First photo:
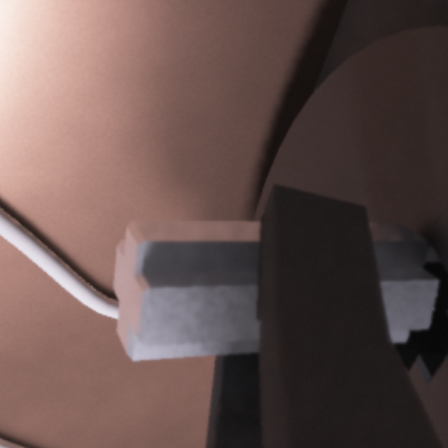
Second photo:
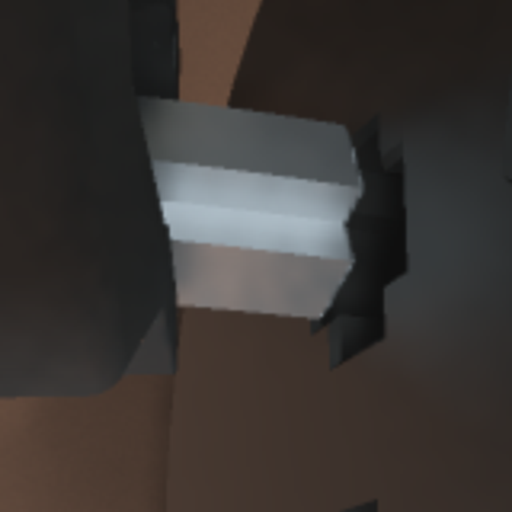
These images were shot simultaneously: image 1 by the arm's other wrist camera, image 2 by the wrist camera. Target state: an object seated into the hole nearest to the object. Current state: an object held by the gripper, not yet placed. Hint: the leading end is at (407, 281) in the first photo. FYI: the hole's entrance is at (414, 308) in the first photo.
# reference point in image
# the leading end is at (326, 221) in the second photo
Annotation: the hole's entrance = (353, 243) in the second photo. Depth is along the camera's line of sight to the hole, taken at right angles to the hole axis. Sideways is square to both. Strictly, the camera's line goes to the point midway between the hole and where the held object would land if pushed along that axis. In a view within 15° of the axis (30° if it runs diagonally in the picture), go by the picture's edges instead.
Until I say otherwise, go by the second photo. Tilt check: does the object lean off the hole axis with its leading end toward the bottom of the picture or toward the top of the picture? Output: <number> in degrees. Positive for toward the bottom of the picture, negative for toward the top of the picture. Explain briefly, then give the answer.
Leading end at (326, 221)
10 mm back along its center line: (224, 208)
If it were straight, that would be at (224, 208)
The difference has a component of 0.0 px toward the top of the picture
At about 10.77 px/mm, that's 0.0 / 10.77 = 0.0 mm
Its tail end leans asin(0.0 / 10) = 0° that way
Answer: 0
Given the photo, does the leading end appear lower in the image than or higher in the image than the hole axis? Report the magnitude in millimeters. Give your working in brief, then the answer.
Leading end at (326, 221), hole at (353, 243)
Gap along the axis ≈ 1.3 mm
Pushed straight in, it lands at (339, 223)
Its miss has a component of 17.6 px toward the top of the picture
Scale that way ≈ 10.6 px/mm
Offset = 17.6 / 10.6 = 1.7 mm
Answer: higher, 1.7 mm
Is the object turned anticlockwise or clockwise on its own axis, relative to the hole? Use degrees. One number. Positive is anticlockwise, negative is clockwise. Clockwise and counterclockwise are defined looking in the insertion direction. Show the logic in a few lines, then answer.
Across its leading end, its midline runs from (298, 276) to (357, 163)
Matched to the hole, that would run from (295, 247) to (361, 193)
So it's rolled about 24° anticlockwise
Answer: +24
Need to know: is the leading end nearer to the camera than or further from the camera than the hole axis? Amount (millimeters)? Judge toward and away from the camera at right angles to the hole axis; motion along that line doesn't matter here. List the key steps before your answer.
The second photo: leading end at (326, 221), hole at (353, 243)
The first photo: leading end at (407, 281), hole at (414, 308)
Let g be the gap along the axis, d the offset away from the second photo's camera, and s the offset downward in the second photo
s ≈ -1.7 mm
In the second photo it looks 2.8 mm out along the axis: 0.92 g + 0.39 d = 2.8
In the first photo it looks -4.4 mm across the axis (down is positive): -0.95 d + 0.3 s = -4.4
Solving: g = 1.3 mm, d = 4.1 mm
Answer: further, 4.1 mm
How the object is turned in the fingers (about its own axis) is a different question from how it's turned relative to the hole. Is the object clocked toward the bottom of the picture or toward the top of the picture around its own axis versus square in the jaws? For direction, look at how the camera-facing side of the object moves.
up
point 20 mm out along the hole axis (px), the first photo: (305, 313)
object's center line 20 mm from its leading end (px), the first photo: (297, 284)
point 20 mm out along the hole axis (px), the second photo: (140, 218)
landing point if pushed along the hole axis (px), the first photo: (413, 281)
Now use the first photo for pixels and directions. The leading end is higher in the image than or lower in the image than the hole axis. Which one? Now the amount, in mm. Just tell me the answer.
higher, 4.4 mm
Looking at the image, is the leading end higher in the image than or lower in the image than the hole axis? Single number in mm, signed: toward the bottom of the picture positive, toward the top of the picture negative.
-4.4
